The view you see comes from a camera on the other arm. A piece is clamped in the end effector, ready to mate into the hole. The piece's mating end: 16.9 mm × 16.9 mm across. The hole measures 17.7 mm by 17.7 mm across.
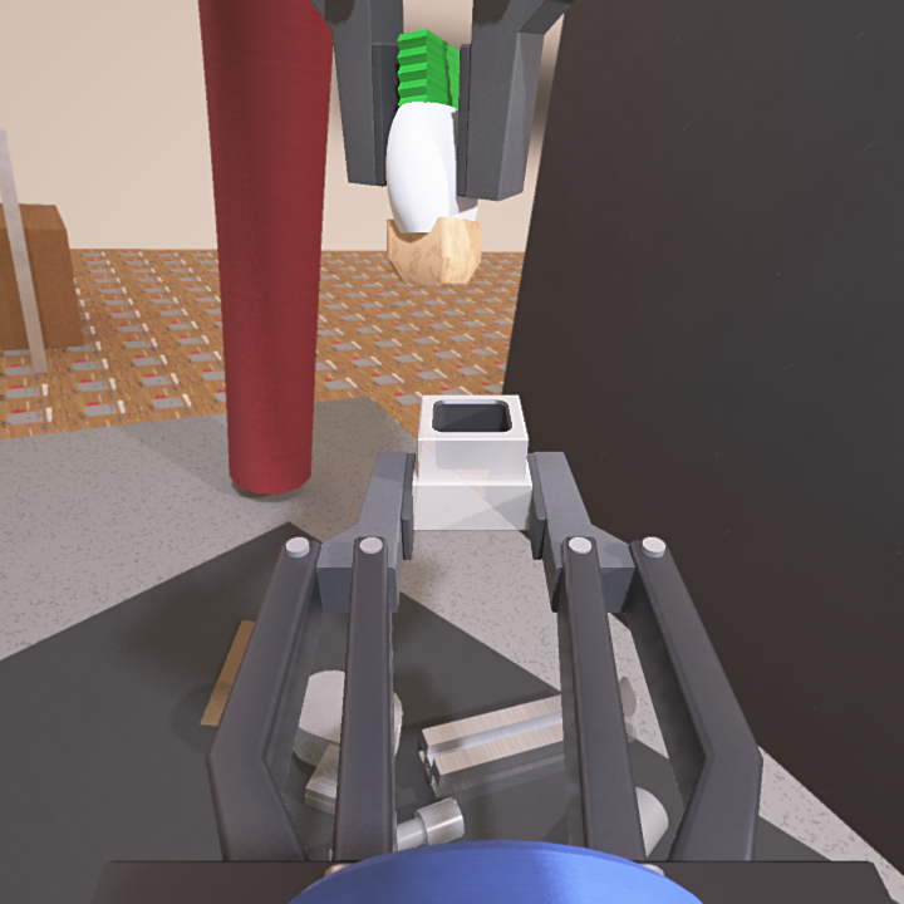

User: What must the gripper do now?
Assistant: Swing the piece's tail end 14° toward the viewer, pivoting on its tip. Turn it 28° anticlockwise, as seen from its tail end. Move the piece 0.87 cm to the right and 0.44 cm toward the viewer. Then guide it straight in.

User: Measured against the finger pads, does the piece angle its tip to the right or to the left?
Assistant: right

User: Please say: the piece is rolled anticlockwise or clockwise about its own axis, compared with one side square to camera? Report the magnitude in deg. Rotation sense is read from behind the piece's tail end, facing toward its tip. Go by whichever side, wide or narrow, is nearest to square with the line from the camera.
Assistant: clockwise, 30°
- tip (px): [434, 283]
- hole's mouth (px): [471, 415]
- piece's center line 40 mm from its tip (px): [434, 89]
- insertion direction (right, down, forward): [0.00, 0.88, 0.48]
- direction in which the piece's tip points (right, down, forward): [-0.01, 0.97, 0.25]
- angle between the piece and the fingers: 17°
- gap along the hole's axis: 3.14 cm
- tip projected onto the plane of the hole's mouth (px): [436, 407]
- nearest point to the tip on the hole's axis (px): [473, 287]
